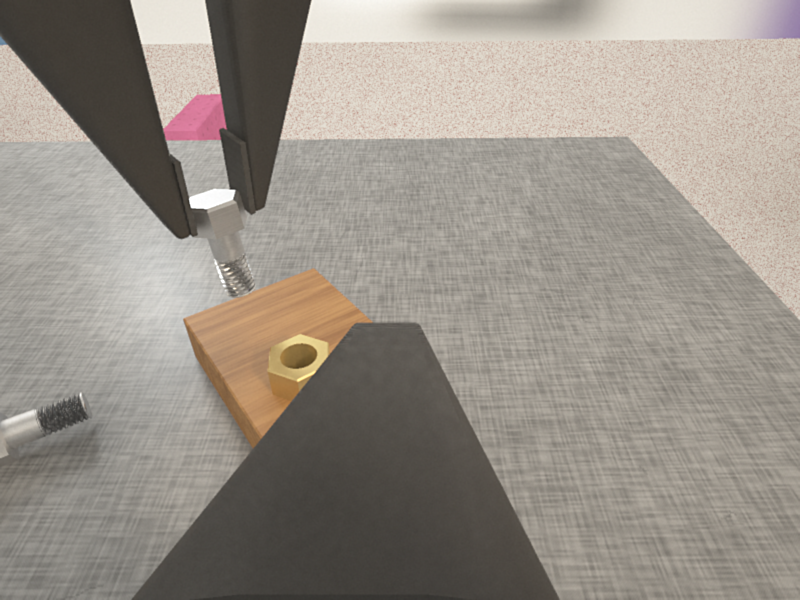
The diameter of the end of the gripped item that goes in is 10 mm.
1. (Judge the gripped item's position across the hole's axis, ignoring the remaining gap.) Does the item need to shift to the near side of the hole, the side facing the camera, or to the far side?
near
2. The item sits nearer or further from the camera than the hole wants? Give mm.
Further, 26.9 mm.
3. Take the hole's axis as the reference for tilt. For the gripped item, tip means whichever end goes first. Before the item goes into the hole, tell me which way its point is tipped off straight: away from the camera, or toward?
Toward
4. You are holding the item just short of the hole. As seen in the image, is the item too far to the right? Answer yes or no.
No
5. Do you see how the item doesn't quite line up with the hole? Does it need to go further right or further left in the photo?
It needs to go further right.
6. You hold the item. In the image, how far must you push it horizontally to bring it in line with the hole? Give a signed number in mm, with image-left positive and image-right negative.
-13.5 mm
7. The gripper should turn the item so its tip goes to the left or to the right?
So the tip goes to the left.
